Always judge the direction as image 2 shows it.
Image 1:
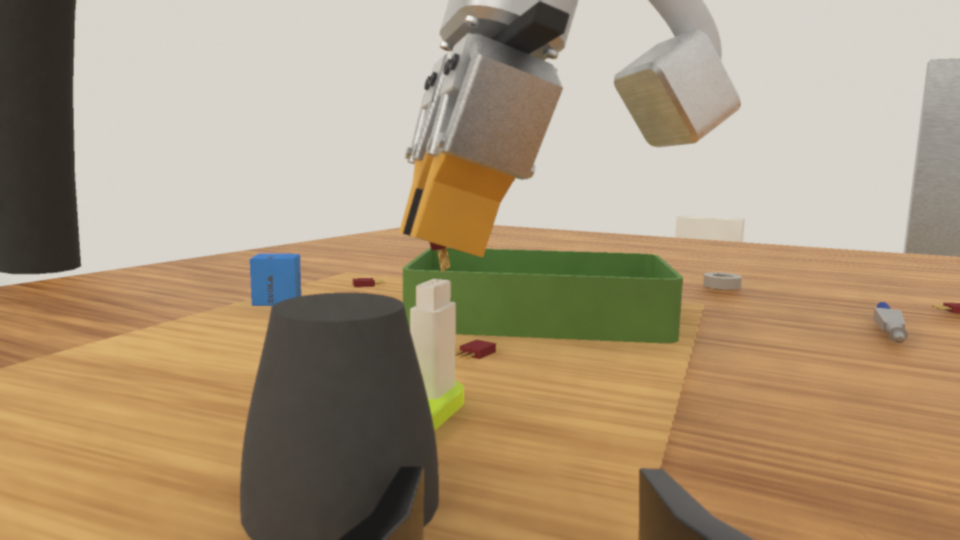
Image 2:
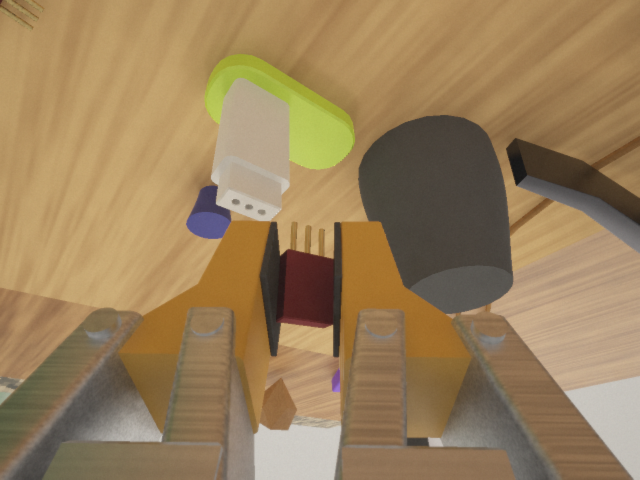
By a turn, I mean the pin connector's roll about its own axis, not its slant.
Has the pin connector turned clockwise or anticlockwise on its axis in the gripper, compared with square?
clockwise
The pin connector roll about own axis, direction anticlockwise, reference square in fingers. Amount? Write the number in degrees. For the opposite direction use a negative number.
-29
